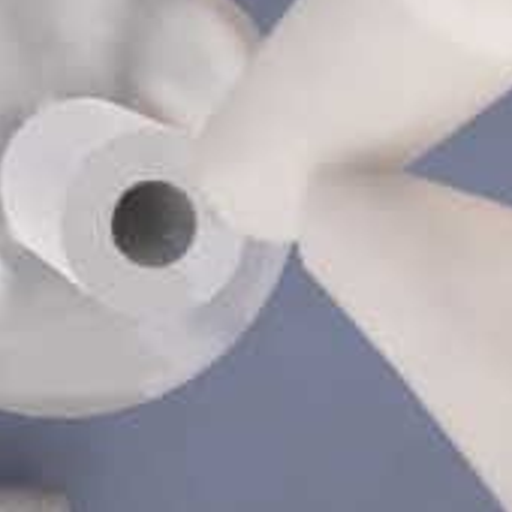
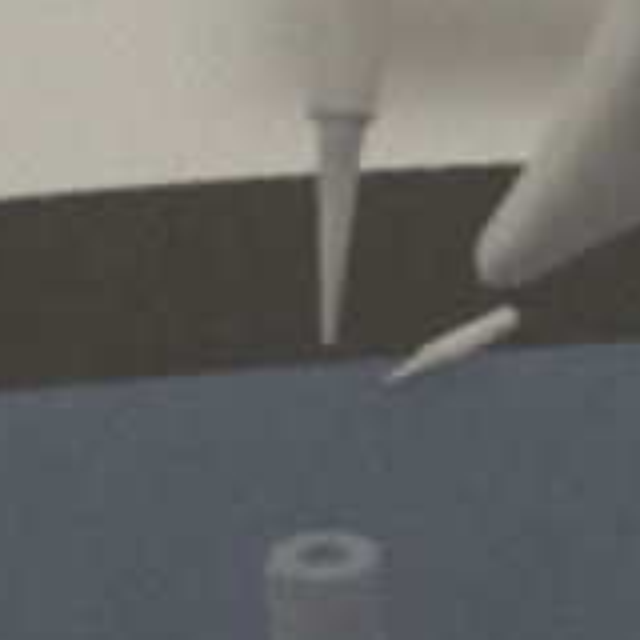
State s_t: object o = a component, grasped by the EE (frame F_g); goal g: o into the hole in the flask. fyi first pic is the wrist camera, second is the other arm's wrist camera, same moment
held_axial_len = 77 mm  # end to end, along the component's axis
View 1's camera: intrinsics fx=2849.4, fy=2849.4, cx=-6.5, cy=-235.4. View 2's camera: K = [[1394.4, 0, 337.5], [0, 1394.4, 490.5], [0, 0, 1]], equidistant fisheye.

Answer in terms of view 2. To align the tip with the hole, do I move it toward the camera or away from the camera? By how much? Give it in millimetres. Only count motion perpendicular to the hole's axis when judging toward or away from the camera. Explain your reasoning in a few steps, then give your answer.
View 2: tip at (327, 344), hole at (323, 555)
View 1: tip at (218, 220), hole at (154, 224)
Let g be the gap along the axis, d the offset away from view 2's camera, and s the offset to the right in view 2
s ≈ 1.5 mm
In view 2 it looks 22.3 mm out along the axis: 0.9 g + 0.43 d = 22.3
In view 1 it looks 3.0 mm out along the axis: 0.25 g - 0.95 d + 0.17 s = 3.0
Solving: g = 23.2 mm, d = 3.2 mm
Answer: 3.2 mm toward

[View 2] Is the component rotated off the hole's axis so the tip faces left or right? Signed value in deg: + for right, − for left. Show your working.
Tip at (327, 344)
30 mm back along its center line: (345, 63)
If it were straight, that would be at (316, 60)
The difference has a component of 30.2 px right
At about 9.71 px/mm, that's 30.2 / 9.71 = 3.1 mm
Its rear end leans asin(3.1 / 30) = 6° that way, so its tip points left
Answer: -6

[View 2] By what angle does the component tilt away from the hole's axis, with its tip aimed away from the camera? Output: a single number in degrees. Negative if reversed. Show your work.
If it were straight, the component would be seen about 73° from end-on
It's seen about 87° from end-on
Its rear end leans 87 - 73 = 14° away from the camera, so its tip points toward the camera
Answer: -14

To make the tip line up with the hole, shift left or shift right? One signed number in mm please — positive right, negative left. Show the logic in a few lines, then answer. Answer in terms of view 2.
Tip at (327, 344), hole at (323, 555)
Gap along the axis ≈ 23.2 mm
Pushed straight in, it lands at (336, 542)
Its miss has a component of 13.4 px right
Scale that way ≈ 9.0 px/mm
Offset = 13.4 / 9.0 = 1.5 mm
Answer: -1.5
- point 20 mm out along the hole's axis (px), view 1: (228, 267)
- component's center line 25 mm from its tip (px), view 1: (277, 159)
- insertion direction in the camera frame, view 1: [-0.16, 0.03, 0.99]
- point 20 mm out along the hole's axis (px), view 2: (315, 382)
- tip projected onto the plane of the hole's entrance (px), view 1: (132, 175)

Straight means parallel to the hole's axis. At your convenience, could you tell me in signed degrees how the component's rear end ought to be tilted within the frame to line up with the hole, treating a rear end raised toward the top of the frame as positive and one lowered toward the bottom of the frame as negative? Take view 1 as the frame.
-14°
